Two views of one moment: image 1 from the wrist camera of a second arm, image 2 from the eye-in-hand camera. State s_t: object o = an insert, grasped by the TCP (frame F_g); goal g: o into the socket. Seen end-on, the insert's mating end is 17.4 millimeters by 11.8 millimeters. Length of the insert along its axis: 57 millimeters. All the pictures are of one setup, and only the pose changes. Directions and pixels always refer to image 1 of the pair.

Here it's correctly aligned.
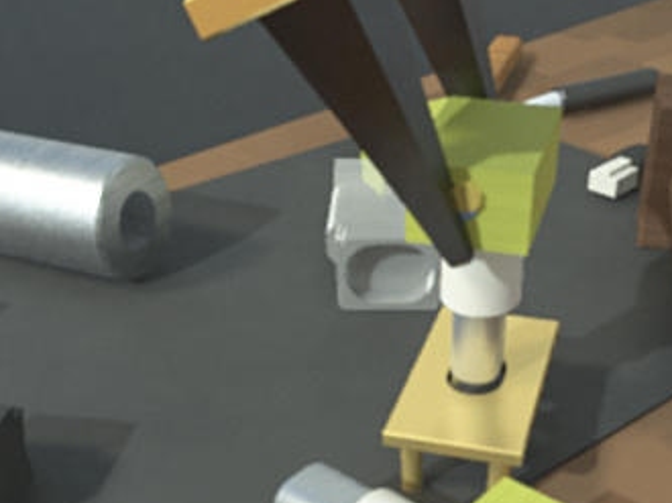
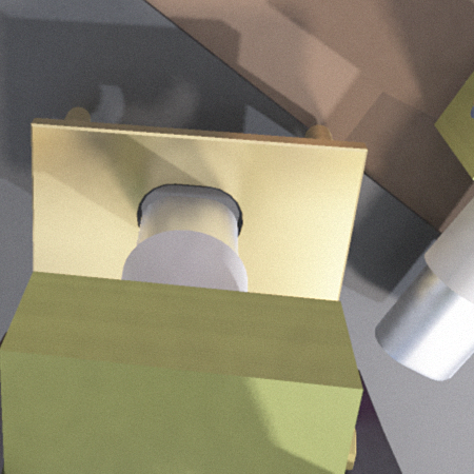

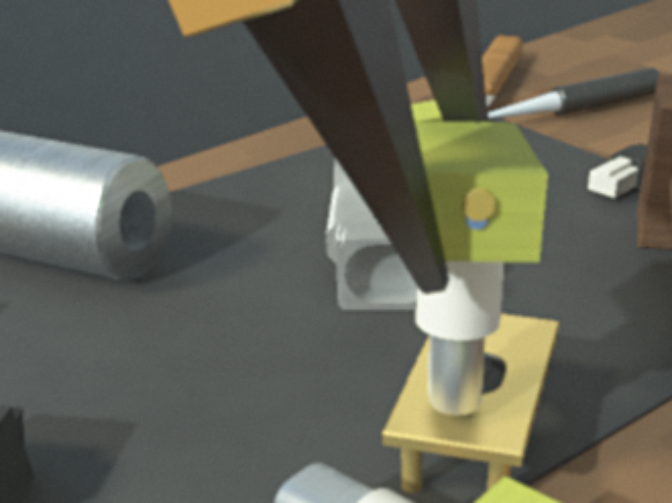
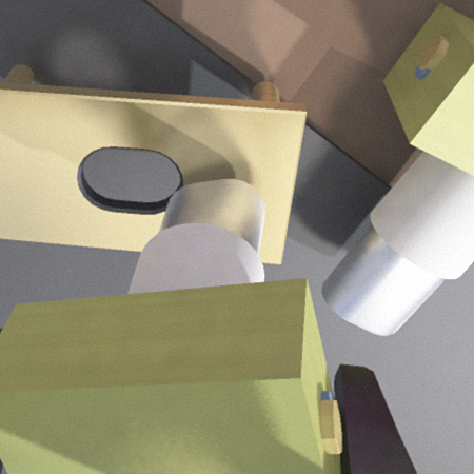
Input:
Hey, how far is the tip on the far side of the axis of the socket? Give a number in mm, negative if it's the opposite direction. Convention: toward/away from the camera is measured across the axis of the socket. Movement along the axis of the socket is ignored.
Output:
-15
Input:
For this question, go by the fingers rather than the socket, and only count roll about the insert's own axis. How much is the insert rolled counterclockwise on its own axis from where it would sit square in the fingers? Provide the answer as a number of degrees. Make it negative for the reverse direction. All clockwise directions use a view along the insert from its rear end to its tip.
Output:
19
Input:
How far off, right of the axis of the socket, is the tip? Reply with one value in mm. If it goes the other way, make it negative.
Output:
-5
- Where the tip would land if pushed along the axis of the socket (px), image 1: (453, 407)
